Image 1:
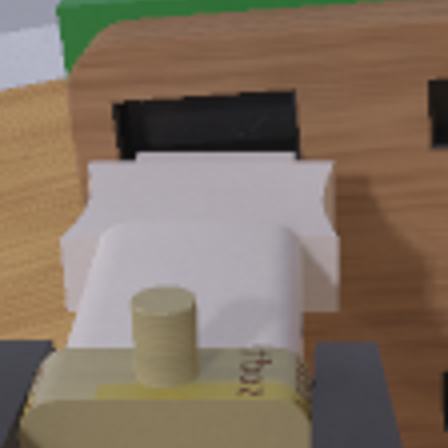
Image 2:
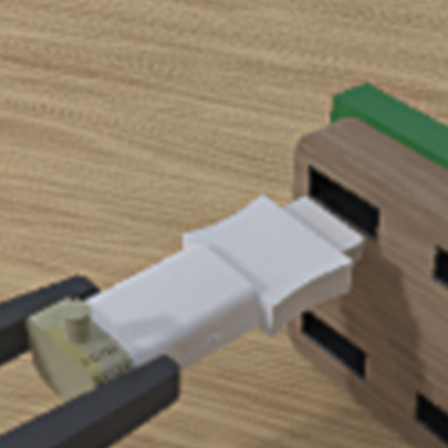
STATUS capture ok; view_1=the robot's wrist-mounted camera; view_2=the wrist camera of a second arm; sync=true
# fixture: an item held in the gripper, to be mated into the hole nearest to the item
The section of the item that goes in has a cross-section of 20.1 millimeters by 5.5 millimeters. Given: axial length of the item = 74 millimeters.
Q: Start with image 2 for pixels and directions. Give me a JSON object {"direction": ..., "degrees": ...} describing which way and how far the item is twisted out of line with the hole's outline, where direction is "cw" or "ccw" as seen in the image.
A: {"direction": "cw", "degrees": 4}

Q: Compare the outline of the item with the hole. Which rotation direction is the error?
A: Clockwise

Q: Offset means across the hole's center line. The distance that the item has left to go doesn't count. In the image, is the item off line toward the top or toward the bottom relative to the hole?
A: Toward the bottom

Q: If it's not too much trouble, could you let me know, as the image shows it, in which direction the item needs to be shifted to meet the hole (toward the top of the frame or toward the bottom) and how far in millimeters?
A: Toward the top of the frame, 4.0 mm

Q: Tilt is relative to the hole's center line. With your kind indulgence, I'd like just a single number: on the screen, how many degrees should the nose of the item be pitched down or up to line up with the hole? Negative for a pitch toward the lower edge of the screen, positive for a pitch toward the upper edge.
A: -4°

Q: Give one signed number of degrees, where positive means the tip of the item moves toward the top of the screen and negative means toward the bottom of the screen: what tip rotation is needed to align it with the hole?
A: -4

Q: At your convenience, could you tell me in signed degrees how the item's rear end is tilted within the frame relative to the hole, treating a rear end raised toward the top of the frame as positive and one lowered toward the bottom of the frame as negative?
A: -4°

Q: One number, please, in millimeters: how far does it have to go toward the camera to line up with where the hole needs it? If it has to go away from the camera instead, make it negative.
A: +2.2 mm
